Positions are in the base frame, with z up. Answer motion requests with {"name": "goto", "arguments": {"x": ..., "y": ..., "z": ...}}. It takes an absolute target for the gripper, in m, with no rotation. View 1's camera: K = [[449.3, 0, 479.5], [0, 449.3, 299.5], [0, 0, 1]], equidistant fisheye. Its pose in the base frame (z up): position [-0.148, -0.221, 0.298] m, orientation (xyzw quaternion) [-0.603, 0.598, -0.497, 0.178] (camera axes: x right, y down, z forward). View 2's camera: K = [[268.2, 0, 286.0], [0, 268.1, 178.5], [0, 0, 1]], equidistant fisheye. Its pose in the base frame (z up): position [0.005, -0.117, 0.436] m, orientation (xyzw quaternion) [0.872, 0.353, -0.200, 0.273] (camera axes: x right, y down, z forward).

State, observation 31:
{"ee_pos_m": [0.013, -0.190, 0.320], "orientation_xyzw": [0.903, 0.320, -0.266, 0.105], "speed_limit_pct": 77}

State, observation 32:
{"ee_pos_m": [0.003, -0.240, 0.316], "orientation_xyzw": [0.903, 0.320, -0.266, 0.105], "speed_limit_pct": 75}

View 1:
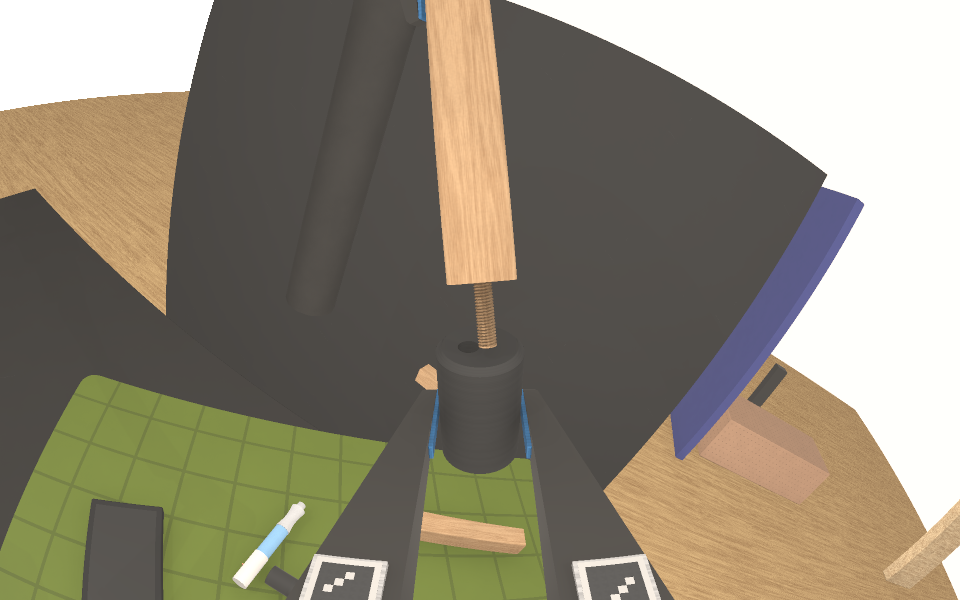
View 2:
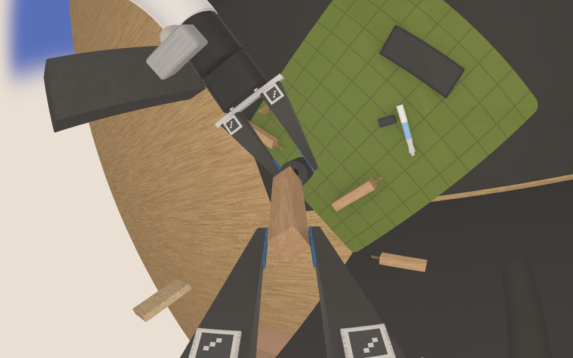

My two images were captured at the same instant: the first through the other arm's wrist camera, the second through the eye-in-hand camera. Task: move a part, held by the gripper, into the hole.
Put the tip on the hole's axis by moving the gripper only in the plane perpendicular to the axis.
{"name": "goto", "arguments": {"x": 0.009, "y": -0.235, "z": 0.314}}
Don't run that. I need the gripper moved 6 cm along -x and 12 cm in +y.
{"name": "goto", "arguments": {"x": -0.057, "y": -0.120, "z": 0.316}}
